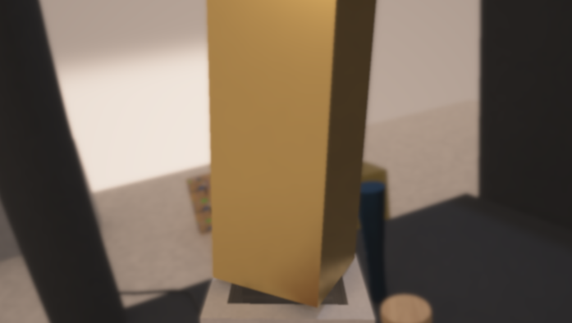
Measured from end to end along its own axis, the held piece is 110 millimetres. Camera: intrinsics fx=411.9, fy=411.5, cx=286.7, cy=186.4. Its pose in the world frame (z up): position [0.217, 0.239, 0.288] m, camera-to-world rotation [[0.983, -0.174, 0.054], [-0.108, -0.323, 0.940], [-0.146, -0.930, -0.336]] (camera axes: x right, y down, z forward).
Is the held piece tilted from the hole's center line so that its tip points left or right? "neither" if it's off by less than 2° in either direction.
neither
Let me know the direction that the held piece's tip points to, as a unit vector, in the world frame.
[-0.18, -0.04, -0.98]
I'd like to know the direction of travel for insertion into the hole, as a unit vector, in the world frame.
[-0.15, 0.03, -0.99]
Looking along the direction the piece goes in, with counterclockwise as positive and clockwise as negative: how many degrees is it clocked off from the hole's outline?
-25.5°
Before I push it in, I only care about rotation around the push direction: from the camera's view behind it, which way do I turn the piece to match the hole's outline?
Counterclockwise
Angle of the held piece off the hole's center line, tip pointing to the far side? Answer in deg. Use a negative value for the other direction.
-4.0
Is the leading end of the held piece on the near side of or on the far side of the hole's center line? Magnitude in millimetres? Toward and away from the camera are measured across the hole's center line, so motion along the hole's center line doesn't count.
0.1 mm to the near side
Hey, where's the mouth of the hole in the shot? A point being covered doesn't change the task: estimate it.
[287, 271]
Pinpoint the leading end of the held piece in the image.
[287, 267]
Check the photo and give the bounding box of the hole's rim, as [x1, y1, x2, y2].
[226, 245, 348, 304]
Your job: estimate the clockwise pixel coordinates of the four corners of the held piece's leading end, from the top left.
[212, 277], [266, 237], [354, 258], [317, 307]
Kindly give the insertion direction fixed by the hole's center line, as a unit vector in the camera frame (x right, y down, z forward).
[-0.01, 0.94, 0.35]
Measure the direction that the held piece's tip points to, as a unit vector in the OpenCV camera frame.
[-0.03, 0.96, 0.28]
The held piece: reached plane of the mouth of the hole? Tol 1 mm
yes
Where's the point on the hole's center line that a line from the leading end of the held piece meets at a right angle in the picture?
[287, 266]
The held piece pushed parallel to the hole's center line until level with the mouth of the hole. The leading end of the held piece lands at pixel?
[287, 271]
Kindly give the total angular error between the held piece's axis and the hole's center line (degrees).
4.2
